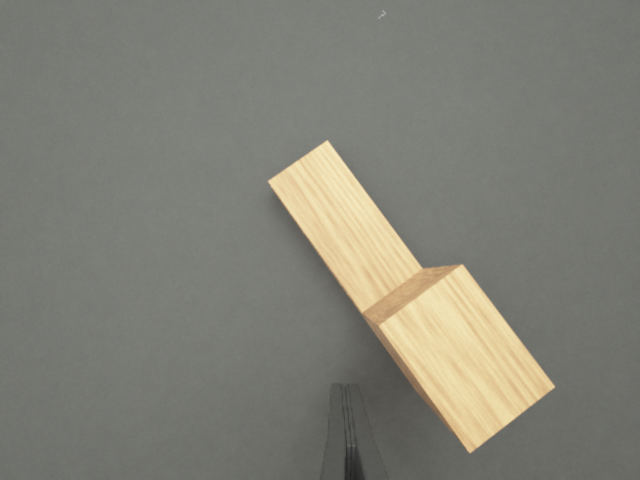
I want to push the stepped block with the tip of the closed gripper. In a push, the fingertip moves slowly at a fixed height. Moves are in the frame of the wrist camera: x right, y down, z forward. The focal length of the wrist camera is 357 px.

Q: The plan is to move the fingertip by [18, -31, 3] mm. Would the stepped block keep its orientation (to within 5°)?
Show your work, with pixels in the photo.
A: The push goes from [344, 401] to [388, 321].
In the photo, it goes mostly up.
The center of mass is at [404, 302].
The push's line passes through the center of mass.
Pushing up, through the center of mass, slides it with almost no turn.
Answer: Yes
